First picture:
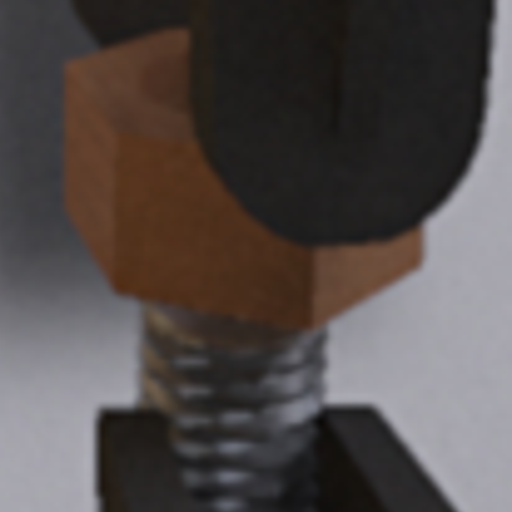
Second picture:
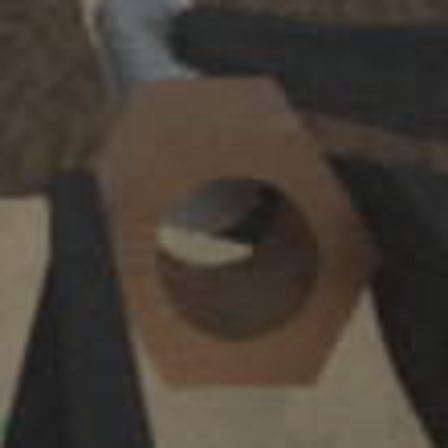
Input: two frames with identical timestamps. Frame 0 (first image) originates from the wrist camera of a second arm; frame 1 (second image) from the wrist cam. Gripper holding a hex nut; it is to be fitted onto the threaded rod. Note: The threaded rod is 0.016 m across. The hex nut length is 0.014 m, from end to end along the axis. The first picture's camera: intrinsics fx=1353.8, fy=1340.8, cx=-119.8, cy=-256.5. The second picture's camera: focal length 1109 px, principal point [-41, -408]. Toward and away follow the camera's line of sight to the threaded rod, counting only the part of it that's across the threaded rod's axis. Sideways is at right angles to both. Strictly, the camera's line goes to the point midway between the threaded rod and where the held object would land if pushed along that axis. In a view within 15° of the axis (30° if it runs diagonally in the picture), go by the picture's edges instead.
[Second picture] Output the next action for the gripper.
It's lined up and straight, so slide it straight on.
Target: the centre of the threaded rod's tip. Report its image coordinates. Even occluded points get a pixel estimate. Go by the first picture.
[231, 294]
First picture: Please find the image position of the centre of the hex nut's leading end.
[234, 238]
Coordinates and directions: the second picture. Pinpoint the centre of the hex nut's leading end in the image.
[208, 190]
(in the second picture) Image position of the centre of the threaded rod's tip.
[200, 169]
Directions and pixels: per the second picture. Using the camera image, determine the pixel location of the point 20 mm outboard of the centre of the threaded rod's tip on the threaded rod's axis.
[239, 268]
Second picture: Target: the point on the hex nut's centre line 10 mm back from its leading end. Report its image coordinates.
[229, 239]
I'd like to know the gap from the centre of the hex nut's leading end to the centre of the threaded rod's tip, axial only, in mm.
5.1 mm
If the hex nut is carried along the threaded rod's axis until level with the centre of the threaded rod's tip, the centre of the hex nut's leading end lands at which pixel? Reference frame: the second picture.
[199, 168]
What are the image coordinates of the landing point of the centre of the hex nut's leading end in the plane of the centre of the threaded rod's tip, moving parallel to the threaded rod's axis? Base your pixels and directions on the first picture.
[233, 294]
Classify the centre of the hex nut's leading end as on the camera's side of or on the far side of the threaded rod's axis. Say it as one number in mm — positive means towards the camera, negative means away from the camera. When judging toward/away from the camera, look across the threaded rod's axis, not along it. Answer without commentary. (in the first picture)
-0.1
